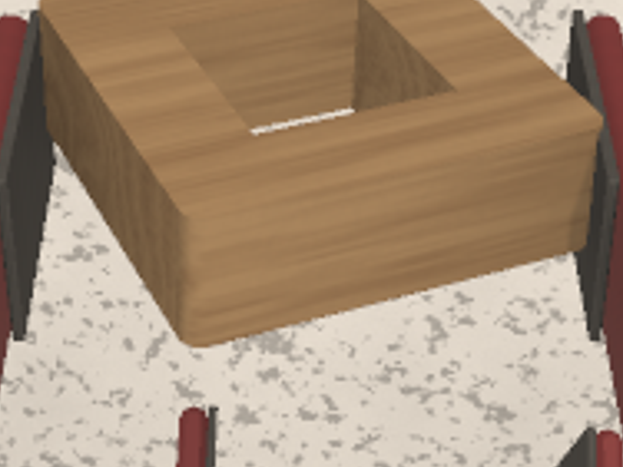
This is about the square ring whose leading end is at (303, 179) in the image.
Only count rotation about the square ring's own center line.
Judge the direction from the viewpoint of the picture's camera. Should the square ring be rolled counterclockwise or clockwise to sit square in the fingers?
clockwise
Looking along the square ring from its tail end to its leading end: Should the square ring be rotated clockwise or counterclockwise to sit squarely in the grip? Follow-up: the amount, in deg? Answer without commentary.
24.9 deg clockwise
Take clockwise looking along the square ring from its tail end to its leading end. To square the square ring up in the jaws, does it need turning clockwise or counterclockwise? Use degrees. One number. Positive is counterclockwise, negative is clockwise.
-24.9
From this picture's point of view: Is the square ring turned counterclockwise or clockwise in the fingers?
counterclockwise
